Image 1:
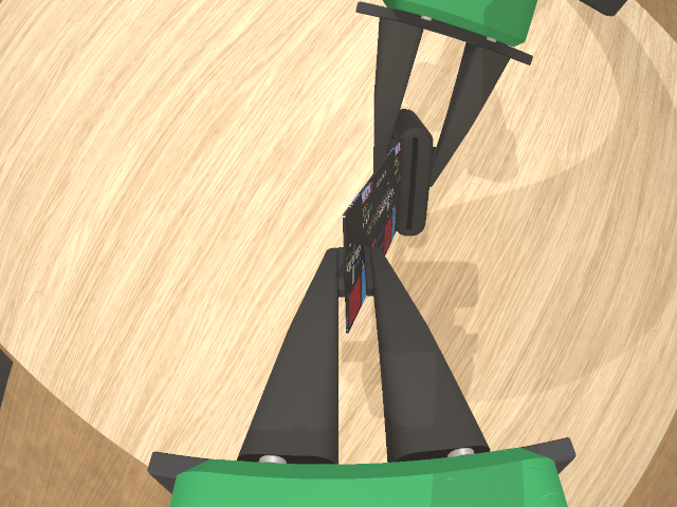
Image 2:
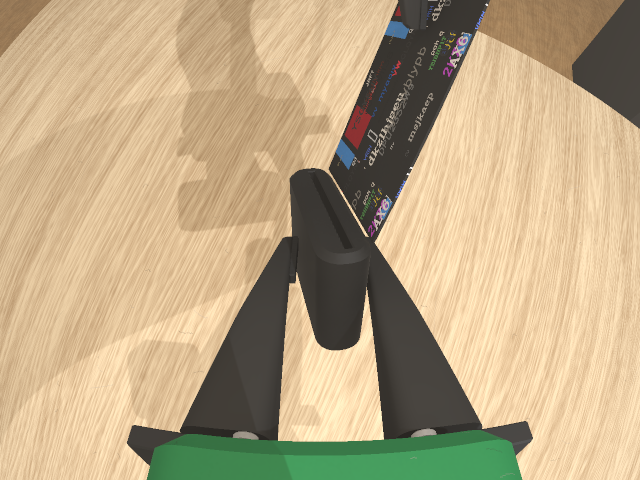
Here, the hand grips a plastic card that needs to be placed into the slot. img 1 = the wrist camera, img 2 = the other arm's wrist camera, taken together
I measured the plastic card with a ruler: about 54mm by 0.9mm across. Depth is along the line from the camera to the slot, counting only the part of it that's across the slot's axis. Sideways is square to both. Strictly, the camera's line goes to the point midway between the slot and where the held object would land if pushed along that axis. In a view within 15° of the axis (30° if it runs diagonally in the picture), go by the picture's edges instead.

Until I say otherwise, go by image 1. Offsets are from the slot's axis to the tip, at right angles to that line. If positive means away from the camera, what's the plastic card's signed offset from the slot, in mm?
-3.4 mm

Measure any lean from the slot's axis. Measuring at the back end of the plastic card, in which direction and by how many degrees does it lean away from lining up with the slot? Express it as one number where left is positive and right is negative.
+19°

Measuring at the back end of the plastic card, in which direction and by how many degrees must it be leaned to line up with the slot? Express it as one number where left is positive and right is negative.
-19°
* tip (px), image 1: (399, 185)
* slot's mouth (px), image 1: (412, 186)
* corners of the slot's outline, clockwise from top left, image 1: (413, 137), (418, 138), (411, 230), (406, 230)
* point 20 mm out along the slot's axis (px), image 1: (419, 203)
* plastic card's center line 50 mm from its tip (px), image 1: (373, 231)
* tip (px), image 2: (347, 200)
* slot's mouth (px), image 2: (327, 202)
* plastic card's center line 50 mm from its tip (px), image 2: (403, 73)
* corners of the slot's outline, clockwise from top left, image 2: (308, 171), (314, 171), (353, 247), (345, 248)
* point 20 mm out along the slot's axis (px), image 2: (328, 152)
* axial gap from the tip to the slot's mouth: 0.5 mm
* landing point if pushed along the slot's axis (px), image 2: (347, 201)
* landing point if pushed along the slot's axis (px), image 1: (398, 185)

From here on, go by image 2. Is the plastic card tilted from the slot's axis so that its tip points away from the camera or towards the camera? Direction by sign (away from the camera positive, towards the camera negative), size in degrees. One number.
-6

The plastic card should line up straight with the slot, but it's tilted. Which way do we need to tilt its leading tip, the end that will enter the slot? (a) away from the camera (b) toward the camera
a

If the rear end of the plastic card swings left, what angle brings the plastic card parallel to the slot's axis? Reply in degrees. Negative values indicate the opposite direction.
20

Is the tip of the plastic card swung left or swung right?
It's swung left.
